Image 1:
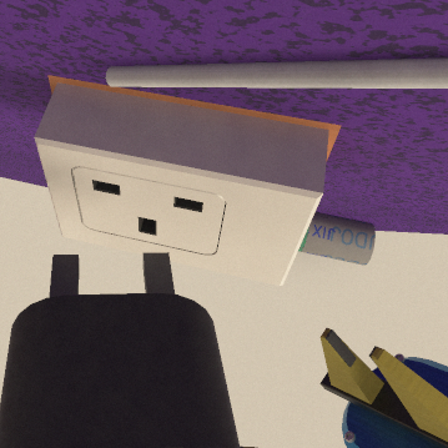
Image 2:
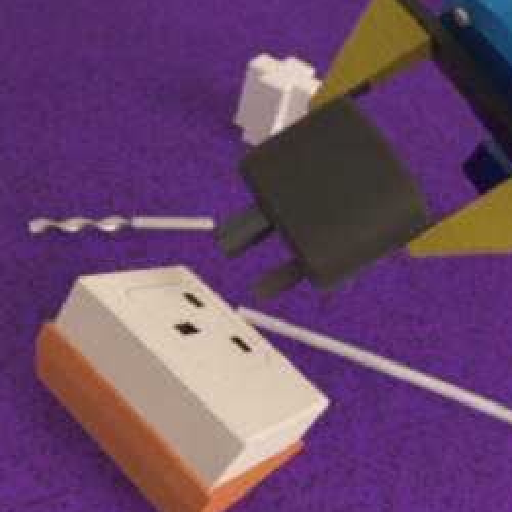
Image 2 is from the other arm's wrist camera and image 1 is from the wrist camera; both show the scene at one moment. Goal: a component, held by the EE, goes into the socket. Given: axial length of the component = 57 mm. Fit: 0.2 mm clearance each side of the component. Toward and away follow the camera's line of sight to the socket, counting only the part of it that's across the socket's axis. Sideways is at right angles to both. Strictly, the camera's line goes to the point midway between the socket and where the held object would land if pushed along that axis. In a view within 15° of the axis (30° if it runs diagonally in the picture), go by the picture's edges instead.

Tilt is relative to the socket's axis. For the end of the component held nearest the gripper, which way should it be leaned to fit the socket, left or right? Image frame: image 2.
left

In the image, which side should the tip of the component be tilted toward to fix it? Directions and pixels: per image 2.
Right

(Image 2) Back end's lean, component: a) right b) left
a

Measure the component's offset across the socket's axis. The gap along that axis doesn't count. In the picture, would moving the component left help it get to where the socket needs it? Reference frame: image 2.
No

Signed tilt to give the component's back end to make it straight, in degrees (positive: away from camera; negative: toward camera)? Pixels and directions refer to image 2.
-15°

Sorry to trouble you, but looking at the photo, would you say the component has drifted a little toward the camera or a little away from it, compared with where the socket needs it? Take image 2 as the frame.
away
